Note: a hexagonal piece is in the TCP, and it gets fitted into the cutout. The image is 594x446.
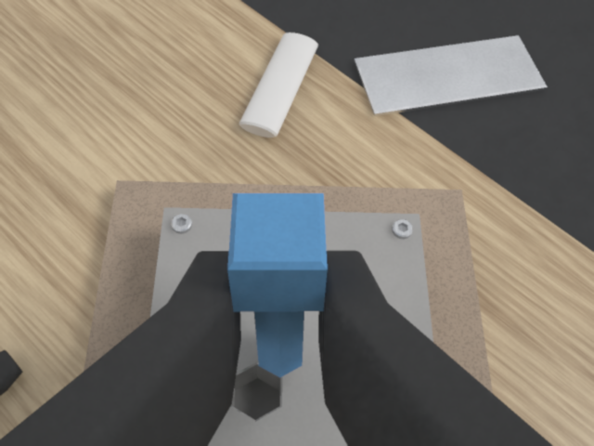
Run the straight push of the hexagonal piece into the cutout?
No. Tilt the hexagonal piece's top 7° toward the camera, pivoting on its tip. Move the hexagonal piece 6 mm left and 8 mm toward the camera. Then guide it straight in.
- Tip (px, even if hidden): (280, 355)
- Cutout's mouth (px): (256, 391)
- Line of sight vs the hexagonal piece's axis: 25°

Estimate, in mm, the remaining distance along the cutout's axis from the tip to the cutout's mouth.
Can't tell exactly from nearly end-on: about 0 to 15 mm. A look from the side would settle it.
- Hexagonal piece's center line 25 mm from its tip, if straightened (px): (283, 317)
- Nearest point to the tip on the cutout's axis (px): (256, 386)
